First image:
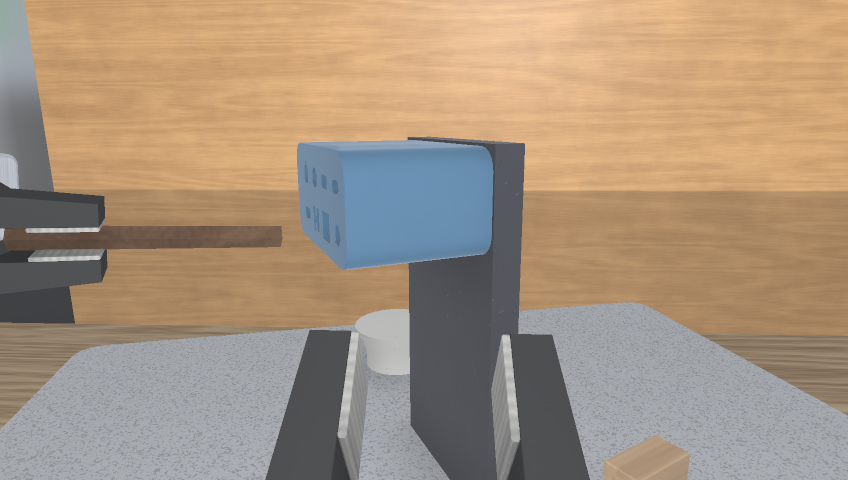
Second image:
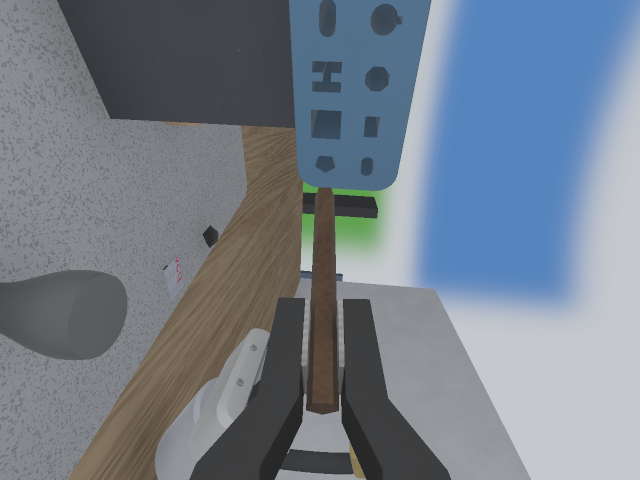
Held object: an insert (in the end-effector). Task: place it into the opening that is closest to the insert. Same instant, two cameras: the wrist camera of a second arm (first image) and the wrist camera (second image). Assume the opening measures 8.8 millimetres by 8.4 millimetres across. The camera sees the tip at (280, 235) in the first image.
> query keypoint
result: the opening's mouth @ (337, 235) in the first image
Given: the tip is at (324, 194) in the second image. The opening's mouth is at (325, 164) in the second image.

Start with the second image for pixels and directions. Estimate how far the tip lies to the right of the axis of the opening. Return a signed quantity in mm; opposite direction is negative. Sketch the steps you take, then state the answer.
Tip at (324, 194), opening at (325, 164)
Gap along the axis ≈ 20.4 mm
Pushed straight in, it lands at (329, 165)
Its miss has a component of 4.1 px right
Scale that way ≈ 2.32 px/mm
Offset = 4.1 / 2.32 = 1.8 mm
=> 1.8

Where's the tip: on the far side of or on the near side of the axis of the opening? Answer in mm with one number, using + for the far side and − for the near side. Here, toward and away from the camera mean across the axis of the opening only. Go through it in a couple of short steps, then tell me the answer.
The second image: tip at (324, 194), opening at (325, 164)
The first image: tip at (280, 235), opening at (337, 235)
Let g be the gap along the axis, d the offset away from the second image's camera, and s the offset to the right in the second image
s ≈ 1.8 mm
In the second image it looks 11.1 mm out along the axis: 0.54 g + 0.84 d - 0.01 s = 11.1
In the first image it looks 19.7 mm out along the axis: 0.97 g - 0.22 d - 0.08 s = 19.7
Solving: g = 20.5 mm, d = 0.1 mm
=> 0.1
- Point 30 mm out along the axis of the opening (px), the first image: (252, 242)
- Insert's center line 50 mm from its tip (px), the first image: (119, 236)
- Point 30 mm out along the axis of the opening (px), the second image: (317, 208)
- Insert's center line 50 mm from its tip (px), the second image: (323, 301)
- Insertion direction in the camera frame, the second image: [0.10, -0.70, 0.70]
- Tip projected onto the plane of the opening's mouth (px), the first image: (337, 231)

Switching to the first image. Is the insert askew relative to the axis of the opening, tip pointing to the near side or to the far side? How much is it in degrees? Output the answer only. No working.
Far side, 1 degree
